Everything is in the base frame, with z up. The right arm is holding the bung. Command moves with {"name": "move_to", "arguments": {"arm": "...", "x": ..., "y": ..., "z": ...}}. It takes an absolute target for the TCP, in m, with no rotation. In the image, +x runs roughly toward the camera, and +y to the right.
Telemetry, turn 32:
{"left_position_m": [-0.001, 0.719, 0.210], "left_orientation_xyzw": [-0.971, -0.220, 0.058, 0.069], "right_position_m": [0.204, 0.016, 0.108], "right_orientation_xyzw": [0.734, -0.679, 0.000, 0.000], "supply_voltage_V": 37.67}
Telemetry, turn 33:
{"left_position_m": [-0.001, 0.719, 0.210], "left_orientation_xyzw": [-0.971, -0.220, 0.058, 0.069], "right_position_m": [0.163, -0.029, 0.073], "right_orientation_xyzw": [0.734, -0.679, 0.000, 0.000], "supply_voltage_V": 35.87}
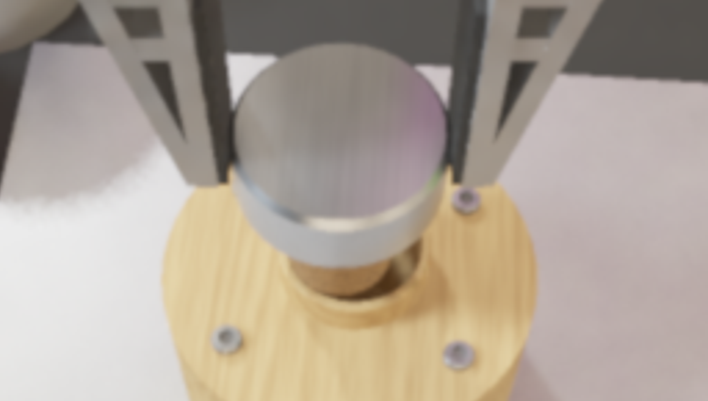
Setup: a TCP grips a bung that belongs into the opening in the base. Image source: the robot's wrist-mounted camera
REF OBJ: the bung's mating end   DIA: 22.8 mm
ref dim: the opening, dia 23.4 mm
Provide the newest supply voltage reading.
35.87 V
